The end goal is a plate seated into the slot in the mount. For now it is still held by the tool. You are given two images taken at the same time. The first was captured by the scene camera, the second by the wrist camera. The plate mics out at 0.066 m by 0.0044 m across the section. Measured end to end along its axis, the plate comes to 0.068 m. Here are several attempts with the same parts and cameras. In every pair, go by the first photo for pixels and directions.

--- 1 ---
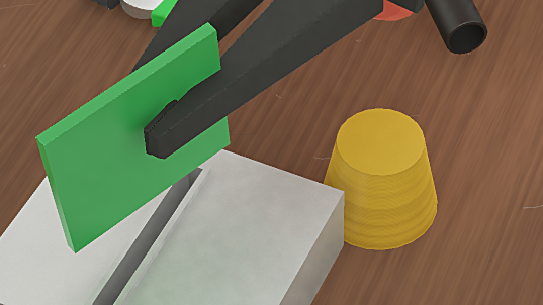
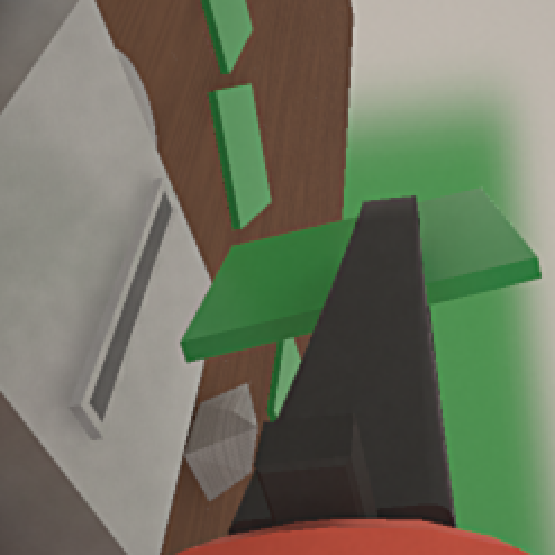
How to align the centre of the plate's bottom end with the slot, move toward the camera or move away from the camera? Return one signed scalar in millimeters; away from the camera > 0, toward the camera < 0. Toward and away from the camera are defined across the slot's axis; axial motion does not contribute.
-3

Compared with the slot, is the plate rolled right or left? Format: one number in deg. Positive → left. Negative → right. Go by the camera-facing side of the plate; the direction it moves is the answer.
25

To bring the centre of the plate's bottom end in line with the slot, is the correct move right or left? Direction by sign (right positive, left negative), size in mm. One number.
-2

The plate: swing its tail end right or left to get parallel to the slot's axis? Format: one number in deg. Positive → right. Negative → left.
2
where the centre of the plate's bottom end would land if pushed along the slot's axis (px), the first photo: [154, 226]
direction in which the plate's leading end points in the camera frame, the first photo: [-0.05, 0.59, 0.81]

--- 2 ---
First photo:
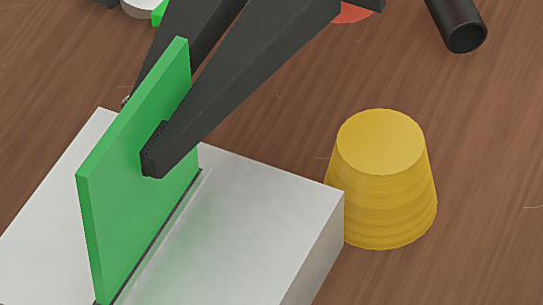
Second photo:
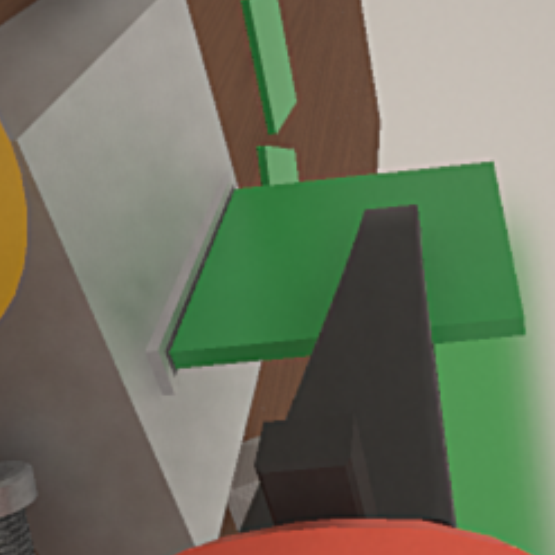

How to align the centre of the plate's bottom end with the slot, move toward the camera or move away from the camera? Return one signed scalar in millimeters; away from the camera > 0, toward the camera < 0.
0

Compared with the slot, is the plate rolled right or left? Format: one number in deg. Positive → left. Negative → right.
0

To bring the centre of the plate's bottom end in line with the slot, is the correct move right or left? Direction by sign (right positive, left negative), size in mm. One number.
0

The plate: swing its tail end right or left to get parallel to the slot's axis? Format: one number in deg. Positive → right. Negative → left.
0
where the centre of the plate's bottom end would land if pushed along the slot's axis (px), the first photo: [149, 234]
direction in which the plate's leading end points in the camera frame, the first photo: [-0.06, 0.70, 0.71]

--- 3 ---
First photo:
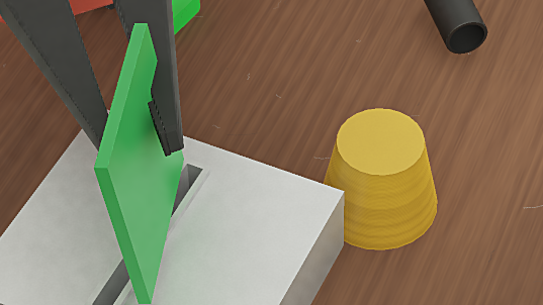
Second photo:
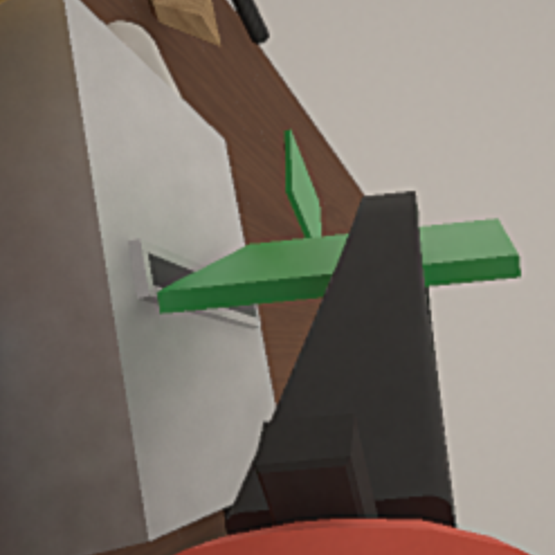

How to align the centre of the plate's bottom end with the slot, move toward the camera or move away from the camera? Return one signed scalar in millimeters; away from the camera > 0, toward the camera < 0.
0

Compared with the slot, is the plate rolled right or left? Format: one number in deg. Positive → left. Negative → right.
-19

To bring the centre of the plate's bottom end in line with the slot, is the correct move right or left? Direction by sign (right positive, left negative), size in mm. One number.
-5

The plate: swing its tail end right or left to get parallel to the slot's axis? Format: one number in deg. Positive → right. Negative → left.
7
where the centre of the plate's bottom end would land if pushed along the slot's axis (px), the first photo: [162, 231]
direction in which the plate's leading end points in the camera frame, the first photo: [0.07, 0.73, 0.68]
